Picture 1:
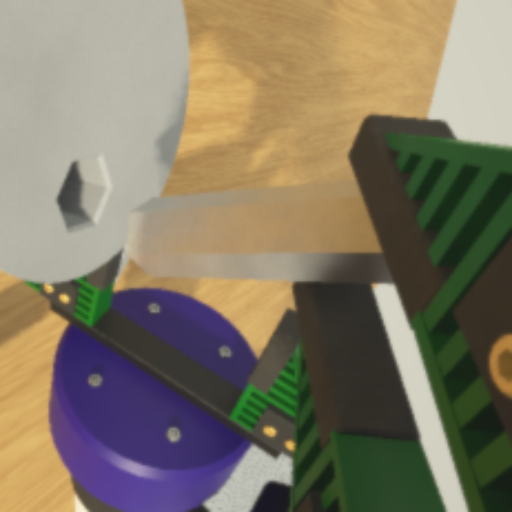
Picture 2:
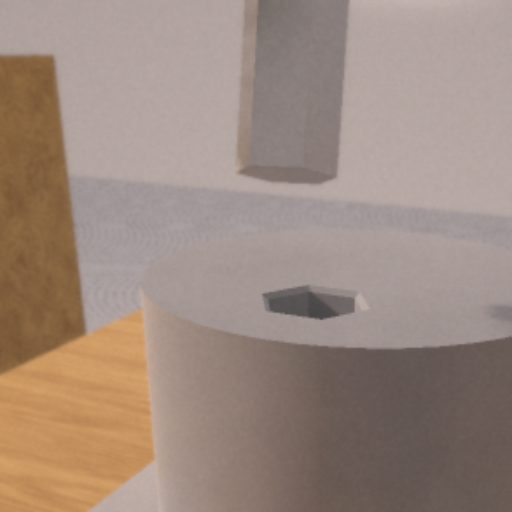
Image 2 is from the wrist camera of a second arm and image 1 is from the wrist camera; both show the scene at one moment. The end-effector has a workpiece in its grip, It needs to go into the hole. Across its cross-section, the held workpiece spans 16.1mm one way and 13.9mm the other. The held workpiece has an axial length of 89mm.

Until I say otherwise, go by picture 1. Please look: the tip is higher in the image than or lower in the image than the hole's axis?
Lower
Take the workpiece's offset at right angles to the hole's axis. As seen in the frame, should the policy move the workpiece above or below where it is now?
Above
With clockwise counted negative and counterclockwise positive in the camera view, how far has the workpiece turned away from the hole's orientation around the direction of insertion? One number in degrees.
+12°
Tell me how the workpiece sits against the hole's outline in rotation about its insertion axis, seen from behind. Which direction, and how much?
Counterclockwise, 12 degrees
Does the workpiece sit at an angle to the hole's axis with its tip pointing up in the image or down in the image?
Down
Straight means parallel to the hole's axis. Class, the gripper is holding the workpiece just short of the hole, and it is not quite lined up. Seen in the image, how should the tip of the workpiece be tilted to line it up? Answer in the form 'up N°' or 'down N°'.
up 15°
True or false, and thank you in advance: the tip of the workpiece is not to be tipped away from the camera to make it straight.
True
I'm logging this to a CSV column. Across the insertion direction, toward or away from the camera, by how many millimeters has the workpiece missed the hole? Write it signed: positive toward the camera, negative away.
1.9
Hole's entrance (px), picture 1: (85, 193)
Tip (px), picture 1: (150, 236)
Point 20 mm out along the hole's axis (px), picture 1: (159, 214)
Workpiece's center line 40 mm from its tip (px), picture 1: (352, 230)
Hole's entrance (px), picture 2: (314, 301)
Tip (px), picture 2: (285, 175)
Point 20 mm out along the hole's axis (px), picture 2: (316, 178)
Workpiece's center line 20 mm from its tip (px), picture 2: (294, 39)
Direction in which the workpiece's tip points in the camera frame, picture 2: [-0.07, 0.99, 0.13]
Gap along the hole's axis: 0.0207 m
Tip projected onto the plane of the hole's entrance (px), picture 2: (286, 304)
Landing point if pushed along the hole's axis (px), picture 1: (74, 212)
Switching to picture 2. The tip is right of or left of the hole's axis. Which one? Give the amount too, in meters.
Left, 0.0048 m
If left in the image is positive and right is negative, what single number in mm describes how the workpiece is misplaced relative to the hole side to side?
+4.8 mm
